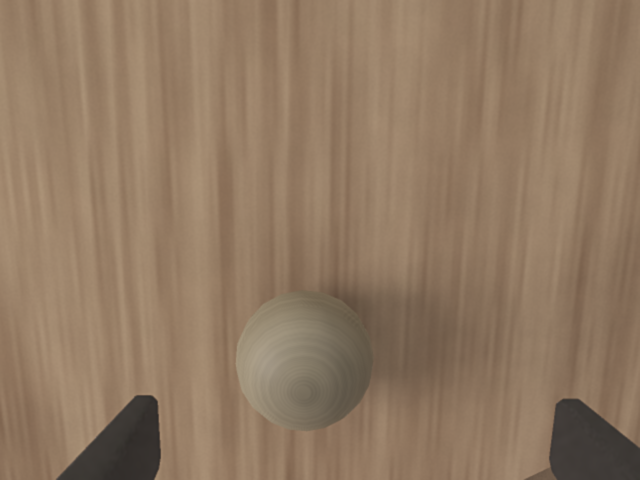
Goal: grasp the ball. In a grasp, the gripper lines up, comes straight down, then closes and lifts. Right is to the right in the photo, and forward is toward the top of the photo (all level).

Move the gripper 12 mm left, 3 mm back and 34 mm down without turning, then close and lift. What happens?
It's held firmly, and lifts cleanly.

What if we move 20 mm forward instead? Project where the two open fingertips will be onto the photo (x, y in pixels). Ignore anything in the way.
(153, 340) and (561, 343)

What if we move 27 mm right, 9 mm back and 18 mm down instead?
(290, 420) and (627, 423)
